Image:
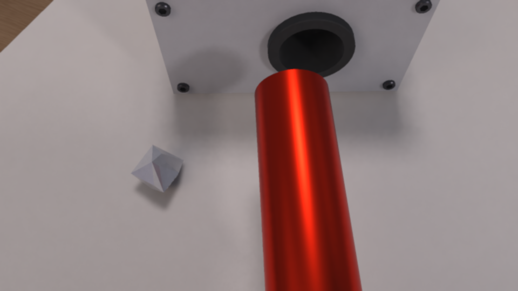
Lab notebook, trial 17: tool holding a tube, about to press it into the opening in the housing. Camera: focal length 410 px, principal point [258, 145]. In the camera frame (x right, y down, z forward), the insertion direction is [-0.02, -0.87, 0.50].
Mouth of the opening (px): [311, 53]
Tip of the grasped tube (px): [291, 93]
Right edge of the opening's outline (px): [344, 49]
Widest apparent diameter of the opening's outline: 66 px
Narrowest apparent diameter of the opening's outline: 44 px
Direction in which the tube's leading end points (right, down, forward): [-0.05, -0.87, 0.49]
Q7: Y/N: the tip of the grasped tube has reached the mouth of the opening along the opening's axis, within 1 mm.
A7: No
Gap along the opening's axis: 28.0 mm
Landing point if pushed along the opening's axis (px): [287, 34]
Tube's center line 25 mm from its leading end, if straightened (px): [295, 156]
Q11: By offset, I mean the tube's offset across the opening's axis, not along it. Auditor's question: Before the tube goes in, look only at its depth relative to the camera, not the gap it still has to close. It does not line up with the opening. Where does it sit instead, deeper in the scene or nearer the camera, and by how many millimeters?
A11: Nearer the camera, 11.7 mm
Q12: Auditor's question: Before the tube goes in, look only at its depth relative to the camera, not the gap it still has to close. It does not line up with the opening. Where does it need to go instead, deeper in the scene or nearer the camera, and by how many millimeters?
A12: Deeper in the scene, 11.7 mm
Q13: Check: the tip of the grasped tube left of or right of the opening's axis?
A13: Left
